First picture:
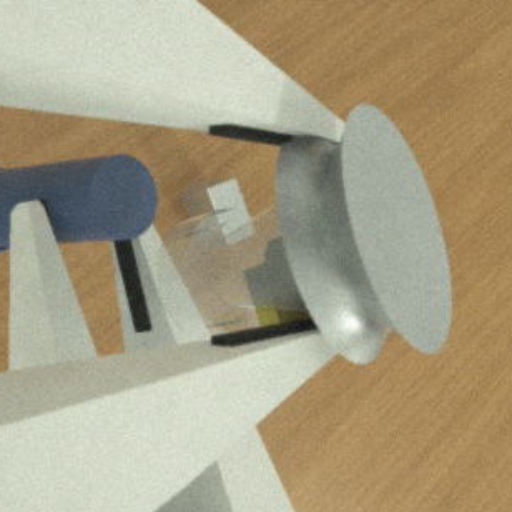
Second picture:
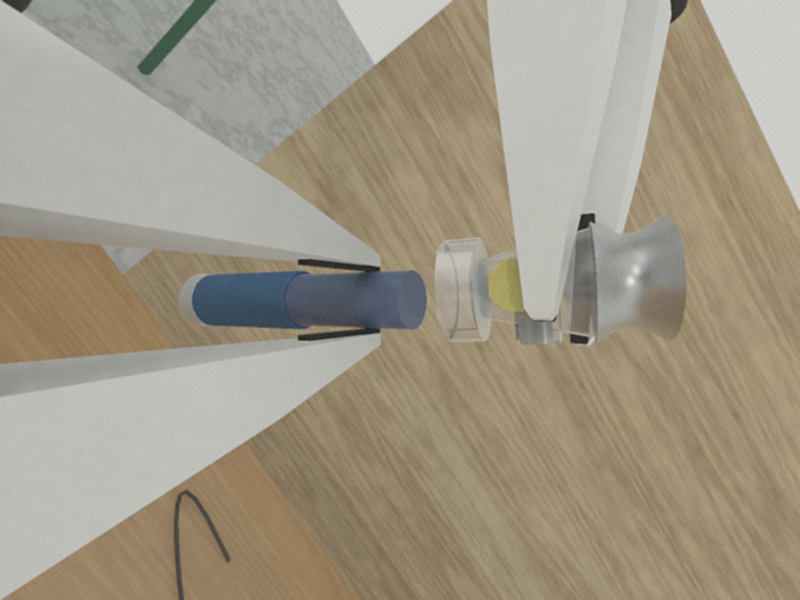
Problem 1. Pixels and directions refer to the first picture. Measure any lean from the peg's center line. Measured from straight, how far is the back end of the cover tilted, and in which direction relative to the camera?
5°, toward the camera
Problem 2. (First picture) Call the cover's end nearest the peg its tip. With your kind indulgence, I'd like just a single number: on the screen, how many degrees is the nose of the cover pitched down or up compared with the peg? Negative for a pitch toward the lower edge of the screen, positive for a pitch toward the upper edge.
-10°
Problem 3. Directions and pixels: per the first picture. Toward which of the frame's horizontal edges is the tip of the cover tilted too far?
Toward the bottom edge
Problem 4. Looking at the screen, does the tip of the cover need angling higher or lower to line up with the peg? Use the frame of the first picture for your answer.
Higher
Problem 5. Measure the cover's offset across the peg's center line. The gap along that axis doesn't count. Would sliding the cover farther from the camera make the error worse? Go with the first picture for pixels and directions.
Yes
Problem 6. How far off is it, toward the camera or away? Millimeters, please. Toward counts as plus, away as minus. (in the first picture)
-1 mm
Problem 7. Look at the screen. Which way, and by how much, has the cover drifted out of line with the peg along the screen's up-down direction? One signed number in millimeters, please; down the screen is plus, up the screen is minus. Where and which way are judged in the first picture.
+16 mm
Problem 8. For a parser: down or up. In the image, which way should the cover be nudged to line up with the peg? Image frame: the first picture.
up
